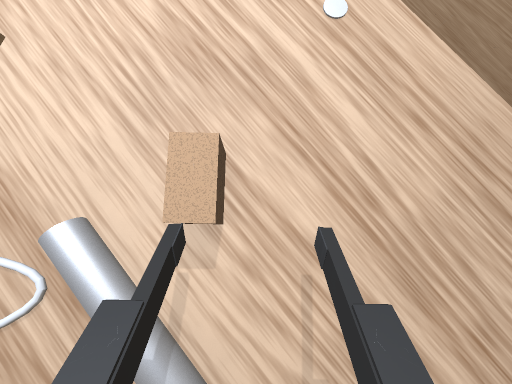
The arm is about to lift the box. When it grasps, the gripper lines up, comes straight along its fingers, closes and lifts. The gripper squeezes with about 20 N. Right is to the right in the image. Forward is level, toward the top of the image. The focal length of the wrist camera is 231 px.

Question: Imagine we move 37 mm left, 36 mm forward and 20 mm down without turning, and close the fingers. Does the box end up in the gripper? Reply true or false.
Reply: true
